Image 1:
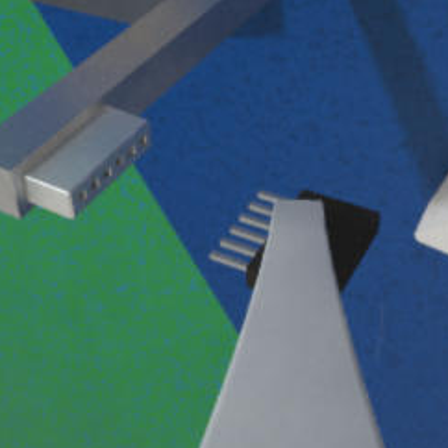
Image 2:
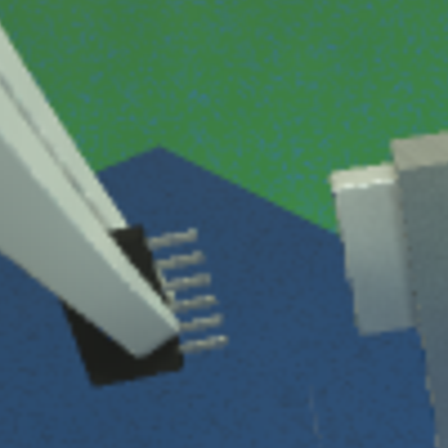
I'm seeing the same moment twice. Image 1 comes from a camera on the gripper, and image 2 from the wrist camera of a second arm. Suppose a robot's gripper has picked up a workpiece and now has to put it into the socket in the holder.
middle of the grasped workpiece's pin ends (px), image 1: x=236, y=222
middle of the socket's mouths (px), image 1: x=113, y=168
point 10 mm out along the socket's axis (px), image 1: x=163, y=187
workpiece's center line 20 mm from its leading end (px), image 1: x=343, y=258
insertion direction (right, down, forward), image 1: [-0.89, -0.35, 0.29]
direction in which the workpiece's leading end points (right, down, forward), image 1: [-0.90, -0.31, 0.30]
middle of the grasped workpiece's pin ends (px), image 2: x=212, y=289
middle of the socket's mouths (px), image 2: x=344, y=256
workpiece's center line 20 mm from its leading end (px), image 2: x=83, y=315
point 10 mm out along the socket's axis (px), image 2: x=277, y=267
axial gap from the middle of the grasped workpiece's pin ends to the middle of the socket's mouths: 20.9 mm
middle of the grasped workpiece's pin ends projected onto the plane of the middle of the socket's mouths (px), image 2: x=347, y=267
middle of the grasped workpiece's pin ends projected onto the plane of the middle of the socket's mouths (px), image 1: x=134, y=184
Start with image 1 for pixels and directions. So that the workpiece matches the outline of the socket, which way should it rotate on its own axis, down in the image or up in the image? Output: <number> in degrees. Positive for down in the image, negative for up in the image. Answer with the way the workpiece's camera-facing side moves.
-1
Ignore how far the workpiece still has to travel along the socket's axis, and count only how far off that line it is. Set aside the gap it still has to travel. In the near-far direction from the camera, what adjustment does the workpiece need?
Move it nearer the camera.
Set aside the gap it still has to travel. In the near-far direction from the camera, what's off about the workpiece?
It's too far from the camera.
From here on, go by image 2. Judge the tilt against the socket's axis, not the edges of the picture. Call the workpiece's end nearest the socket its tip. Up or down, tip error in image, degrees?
Up 2°
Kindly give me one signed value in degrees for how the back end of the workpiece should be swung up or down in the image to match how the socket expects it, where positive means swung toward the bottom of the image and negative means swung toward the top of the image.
-2°
